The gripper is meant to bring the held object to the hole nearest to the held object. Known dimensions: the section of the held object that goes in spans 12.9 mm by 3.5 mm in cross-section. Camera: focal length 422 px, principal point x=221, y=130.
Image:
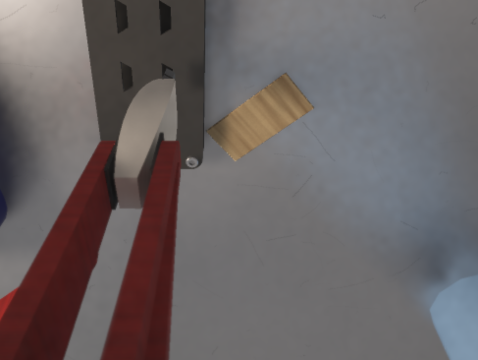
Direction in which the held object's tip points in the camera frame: [0.05, -0.49, 0.87]
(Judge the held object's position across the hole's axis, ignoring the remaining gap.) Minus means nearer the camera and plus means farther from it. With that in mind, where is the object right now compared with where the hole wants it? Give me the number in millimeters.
-3.2 mm
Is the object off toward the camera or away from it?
toward
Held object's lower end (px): x=171, y=81
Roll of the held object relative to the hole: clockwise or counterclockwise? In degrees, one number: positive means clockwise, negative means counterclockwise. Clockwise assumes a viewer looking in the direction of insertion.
-2
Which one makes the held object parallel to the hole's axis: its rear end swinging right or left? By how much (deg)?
Right, 2 deg
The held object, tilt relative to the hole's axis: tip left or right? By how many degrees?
Right, 2 deg
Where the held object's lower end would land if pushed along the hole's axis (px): x=173, y=74
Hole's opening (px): x=167, y=78
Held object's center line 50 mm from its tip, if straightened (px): x=154, y=139
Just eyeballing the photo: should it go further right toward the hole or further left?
It should go further left.
